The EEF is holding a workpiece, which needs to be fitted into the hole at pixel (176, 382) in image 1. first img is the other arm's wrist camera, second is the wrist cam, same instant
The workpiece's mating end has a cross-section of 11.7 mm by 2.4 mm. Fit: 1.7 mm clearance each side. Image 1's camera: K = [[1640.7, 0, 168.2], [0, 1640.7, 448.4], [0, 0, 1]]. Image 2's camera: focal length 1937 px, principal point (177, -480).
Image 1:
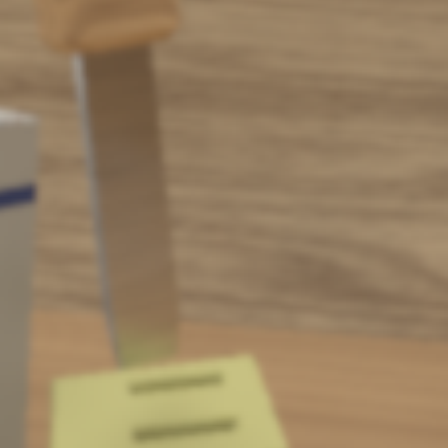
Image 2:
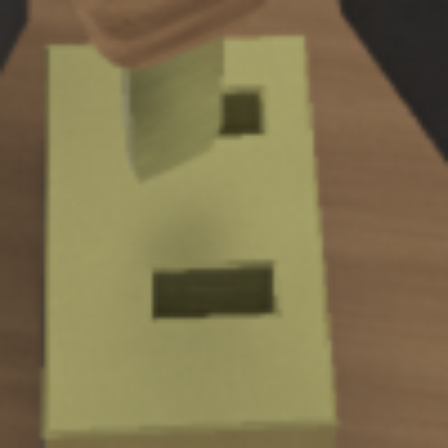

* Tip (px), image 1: (148, 362)
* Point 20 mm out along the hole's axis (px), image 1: (163, 264)
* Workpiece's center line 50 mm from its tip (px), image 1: (111, 40)
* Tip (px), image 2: (173, 162)
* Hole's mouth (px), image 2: (204, 113)
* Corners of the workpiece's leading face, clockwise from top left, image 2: (135, 175), (207, 141), (211, 150), (139, 184)
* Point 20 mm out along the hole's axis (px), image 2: (205, 50)
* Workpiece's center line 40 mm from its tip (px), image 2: (172, 28)
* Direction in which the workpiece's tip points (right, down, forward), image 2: [0.00, 0.62, 0.78]
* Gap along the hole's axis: 6.7 mm
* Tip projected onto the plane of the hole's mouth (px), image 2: (173, 182)
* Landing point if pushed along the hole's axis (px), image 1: (153, 402)
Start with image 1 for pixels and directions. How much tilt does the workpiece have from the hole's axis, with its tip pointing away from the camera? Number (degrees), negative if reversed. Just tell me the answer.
0
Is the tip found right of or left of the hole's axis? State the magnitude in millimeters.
Left, 4.1 mm
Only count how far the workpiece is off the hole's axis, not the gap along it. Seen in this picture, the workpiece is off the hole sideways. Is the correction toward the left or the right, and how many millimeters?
Toward the right, 4.1 mm
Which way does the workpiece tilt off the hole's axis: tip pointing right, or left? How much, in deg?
0°
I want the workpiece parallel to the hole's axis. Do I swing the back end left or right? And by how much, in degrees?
0°
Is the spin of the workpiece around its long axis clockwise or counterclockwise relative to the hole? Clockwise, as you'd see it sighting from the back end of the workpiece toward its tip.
Counterclockwise
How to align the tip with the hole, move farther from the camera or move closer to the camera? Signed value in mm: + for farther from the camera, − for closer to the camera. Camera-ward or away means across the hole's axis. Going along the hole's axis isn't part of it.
8.9
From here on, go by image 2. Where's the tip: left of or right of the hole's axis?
Left
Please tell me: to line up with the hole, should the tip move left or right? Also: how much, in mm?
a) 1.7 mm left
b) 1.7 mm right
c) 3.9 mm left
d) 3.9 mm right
d
